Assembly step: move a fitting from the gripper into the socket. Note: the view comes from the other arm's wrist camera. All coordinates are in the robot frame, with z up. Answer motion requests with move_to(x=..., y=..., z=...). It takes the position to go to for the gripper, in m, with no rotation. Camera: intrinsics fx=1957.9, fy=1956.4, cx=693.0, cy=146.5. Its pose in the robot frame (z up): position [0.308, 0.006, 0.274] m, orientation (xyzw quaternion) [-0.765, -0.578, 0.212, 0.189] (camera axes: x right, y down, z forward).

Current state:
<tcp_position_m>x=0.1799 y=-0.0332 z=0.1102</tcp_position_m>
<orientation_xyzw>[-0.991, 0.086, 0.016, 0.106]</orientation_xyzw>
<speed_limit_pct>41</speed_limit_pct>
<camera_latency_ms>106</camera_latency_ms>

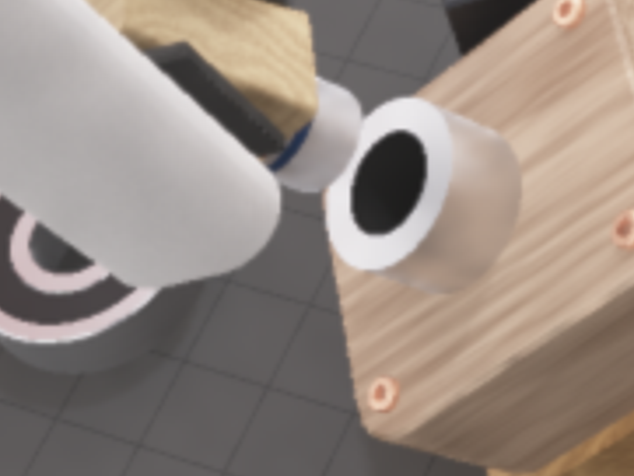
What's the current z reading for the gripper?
0.1102 m
